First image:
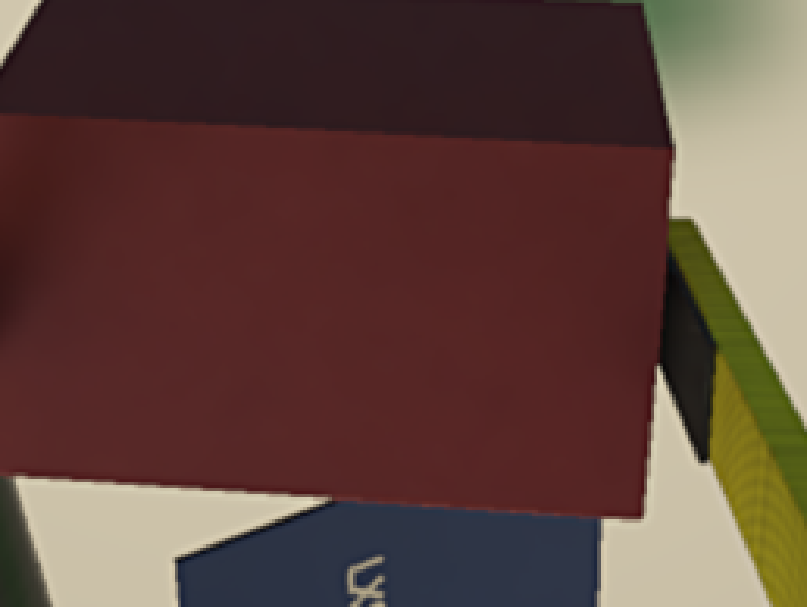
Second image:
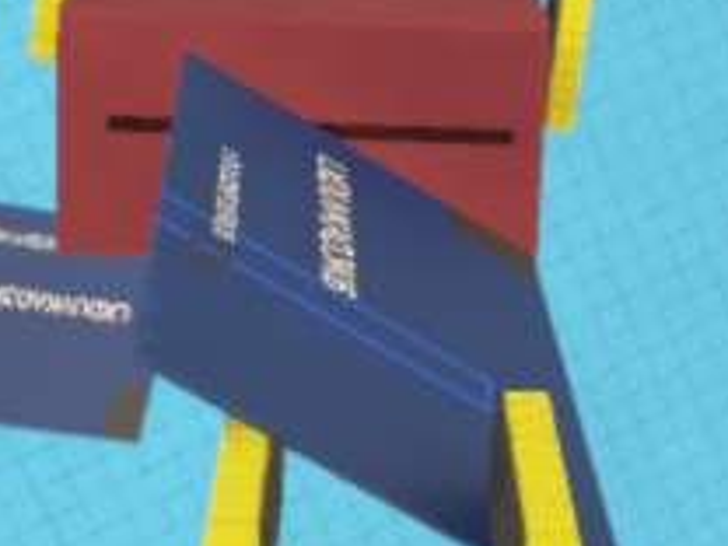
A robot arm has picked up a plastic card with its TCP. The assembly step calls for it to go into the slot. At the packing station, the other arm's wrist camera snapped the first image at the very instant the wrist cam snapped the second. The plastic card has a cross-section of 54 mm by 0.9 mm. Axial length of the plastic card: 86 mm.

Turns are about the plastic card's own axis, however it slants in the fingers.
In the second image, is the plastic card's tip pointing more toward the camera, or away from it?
away

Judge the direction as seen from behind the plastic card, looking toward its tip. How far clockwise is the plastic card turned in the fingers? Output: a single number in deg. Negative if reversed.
+31

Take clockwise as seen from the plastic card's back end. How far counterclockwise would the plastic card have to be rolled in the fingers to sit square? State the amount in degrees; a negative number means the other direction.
+31

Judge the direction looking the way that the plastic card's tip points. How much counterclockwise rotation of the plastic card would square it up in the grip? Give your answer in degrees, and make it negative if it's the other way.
+31
